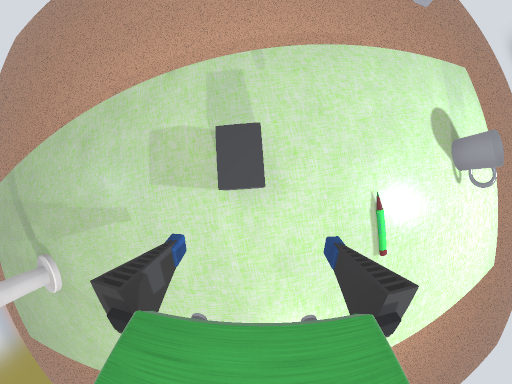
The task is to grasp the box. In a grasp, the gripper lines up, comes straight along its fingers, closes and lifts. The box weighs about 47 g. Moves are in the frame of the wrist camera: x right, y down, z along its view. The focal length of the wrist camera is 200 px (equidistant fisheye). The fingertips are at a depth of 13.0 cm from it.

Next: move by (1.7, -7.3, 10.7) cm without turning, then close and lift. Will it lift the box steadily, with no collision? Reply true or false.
false

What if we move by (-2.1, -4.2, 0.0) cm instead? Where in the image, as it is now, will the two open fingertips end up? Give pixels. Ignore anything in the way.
(157, 183) and (295, 184)

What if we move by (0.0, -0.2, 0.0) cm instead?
(185, 239) and (324, 241)

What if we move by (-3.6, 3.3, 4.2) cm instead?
(168, 263) and (269, 269)

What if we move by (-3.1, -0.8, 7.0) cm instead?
(180, 217) and (272, 220)

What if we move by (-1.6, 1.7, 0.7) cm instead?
(171, 261) and (299, 266)

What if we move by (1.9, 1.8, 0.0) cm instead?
(213, 269) and (346, 267)

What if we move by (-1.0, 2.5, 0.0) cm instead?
(175, 275) and (307, 279)

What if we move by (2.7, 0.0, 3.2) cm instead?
(230, 234) and (341, 234)
